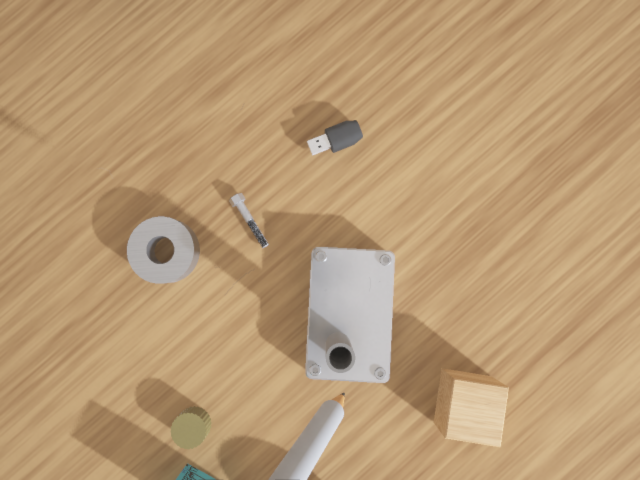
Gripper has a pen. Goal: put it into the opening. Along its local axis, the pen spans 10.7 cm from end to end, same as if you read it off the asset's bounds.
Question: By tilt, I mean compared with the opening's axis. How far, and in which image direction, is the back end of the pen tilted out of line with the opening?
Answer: 17° to the left
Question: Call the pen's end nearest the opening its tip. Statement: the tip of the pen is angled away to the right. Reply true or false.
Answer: true
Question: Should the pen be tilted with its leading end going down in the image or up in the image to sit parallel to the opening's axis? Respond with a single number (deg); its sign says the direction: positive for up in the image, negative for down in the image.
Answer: -10
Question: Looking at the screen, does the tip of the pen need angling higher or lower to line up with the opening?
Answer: Lower
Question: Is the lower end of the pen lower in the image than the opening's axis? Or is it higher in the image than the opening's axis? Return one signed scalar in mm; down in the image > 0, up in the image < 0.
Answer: 9.1
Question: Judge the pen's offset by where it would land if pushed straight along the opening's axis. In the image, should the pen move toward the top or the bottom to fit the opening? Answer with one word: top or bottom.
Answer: top
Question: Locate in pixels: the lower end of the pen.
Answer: x=343, y=393
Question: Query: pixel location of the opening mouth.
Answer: x=340, y=358
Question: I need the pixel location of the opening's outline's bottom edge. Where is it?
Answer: x=340, y=369
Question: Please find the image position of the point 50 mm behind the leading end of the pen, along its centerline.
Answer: x=304, y=453
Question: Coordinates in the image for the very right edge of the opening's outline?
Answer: x=352, y=358
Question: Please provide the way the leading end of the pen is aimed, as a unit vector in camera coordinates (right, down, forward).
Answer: [0.29, -0.11, 0.95]
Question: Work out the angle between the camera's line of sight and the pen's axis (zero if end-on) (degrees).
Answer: 27 degrees
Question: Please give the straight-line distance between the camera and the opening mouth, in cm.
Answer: 25.9 cm
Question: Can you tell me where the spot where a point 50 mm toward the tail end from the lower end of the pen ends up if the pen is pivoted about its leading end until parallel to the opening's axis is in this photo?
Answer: x=349, y=429
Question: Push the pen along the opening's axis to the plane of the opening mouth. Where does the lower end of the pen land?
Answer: x=341, y=377
